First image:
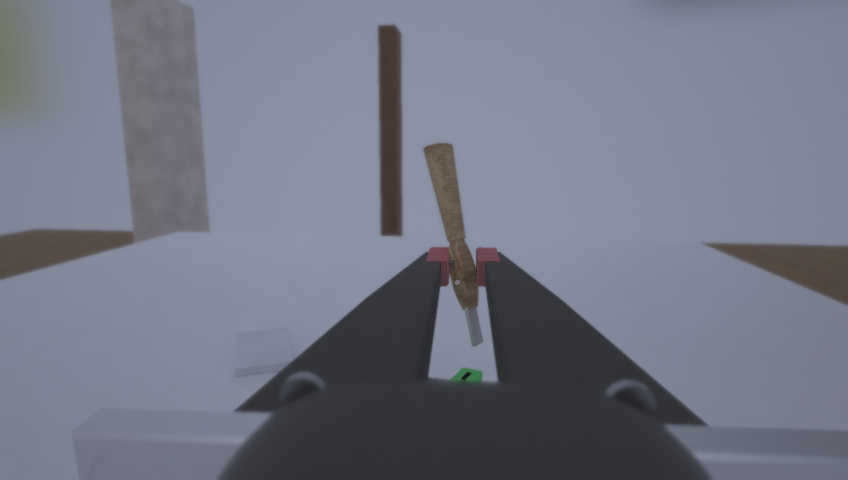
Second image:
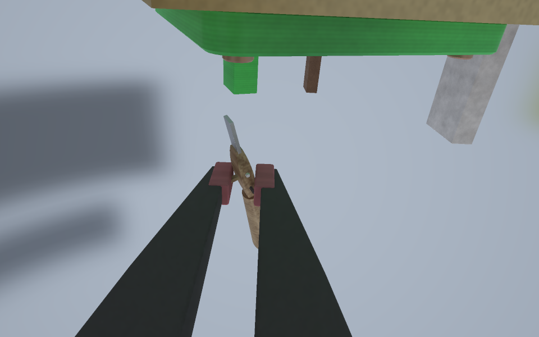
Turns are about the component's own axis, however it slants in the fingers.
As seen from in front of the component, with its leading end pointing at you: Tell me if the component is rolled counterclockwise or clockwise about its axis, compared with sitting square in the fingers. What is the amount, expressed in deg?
Counterclockwise, 28°
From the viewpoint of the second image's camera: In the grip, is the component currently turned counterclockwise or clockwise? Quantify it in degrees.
Counterclockwise, 28°
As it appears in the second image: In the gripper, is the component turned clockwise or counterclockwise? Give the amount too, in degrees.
Counterclockwise, 28°
